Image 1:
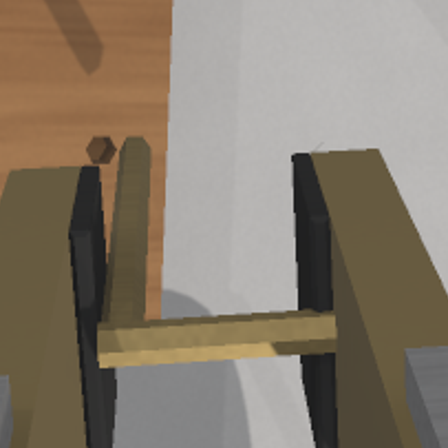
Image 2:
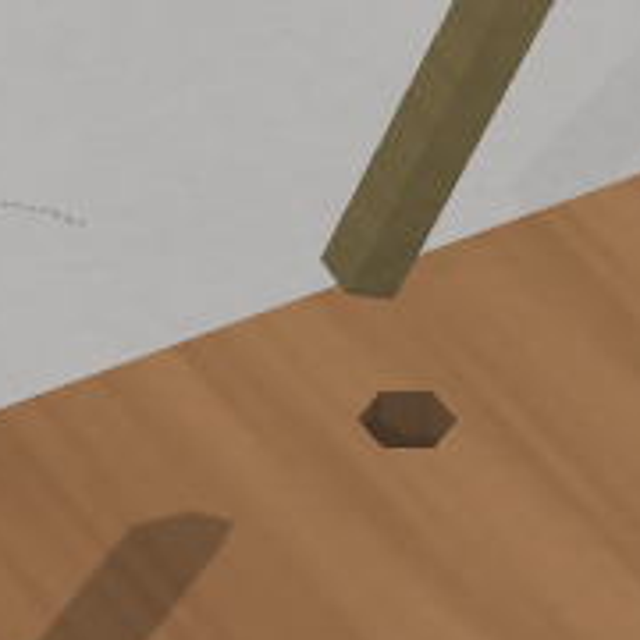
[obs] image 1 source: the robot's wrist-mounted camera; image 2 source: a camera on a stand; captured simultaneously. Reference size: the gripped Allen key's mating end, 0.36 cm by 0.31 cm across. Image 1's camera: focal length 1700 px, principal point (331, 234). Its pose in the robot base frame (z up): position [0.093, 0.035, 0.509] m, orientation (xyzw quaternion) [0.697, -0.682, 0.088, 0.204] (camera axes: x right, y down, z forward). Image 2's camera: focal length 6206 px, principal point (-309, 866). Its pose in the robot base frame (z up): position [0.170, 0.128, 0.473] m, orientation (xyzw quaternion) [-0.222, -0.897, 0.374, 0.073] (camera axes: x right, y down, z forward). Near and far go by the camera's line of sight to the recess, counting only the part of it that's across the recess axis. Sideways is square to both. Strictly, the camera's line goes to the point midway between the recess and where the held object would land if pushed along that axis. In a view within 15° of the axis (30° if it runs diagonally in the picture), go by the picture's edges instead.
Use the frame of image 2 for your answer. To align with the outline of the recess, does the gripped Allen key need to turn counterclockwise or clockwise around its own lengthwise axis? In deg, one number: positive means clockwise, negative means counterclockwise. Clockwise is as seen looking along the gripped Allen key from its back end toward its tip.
+7
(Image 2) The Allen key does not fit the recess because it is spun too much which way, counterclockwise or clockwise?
counterclockwise
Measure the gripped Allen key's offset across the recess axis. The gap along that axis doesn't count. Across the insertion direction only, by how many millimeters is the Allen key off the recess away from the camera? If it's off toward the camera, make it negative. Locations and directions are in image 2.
+1.4 mm
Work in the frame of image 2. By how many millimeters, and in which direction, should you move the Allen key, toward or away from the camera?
1.4 mm toward the camera
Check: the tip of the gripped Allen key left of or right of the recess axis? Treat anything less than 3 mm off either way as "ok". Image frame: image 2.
ok
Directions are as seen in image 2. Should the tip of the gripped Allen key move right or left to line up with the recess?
right
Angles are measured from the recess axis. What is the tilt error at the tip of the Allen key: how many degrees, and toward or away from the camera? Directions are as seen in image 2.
11° away from the camera
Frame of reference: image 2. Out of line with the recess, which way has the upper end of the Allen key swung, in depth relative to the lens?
Toward the lens
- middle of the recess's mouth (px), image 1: (101, 150)
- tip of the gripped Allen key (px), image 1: (135, 149)
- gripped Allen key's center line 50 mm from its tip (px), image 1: (125, 292)
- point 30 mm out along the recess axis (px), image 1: (183, 185)
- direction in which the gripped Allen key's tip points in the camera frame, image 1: [-0.09, -0.29, 0.95]
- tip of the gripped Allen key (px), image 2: (363, 267)
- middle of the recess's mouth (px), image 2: (407, 419)
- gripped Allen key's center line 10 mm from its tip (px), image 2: (450, 101)
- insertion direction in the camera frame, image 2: [0.04, 0.70, 0.71]
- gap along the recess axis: 6.2 mm
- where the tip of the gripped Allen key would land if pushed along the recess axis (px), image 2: (357, 392)
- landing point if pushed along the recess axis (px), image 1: (120, 143)
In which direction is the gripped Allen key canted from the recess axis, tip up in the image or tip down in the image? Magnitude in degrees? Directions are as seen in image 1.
up, 14°
